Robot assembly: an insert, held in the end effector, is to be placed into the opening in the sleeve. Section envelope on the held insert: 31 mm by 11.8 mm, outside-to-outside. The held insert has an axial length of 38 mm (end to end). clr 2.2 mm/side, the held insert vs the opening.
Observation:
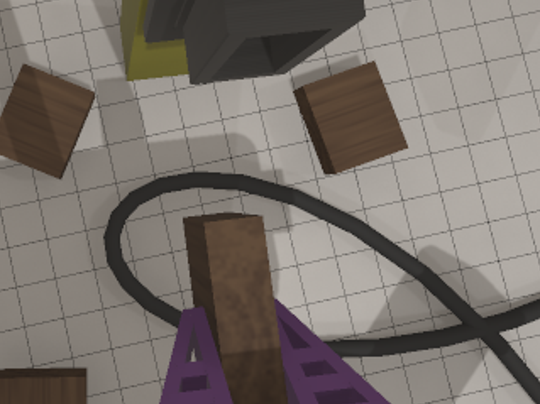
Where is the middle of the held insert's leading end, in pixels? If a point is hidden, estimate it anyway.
[217, 216]
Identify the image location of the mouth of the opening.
[262, 58]
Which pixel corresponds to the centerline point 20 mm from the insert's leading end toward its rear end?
[229, 305]
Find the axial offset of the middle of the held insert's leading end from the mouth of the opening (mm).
33.2
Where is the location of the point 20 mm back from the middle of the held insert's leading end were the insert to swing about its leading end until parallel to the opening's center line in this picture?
[229, 305]
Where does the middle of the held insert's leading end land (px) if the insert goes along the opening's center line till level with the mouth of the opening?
[199, 73]
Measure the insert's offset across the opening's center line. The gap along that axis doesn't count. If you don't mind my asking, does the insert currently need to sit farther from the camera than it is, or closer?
closer
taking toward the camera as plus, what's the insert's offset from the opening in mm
-5.5 mm
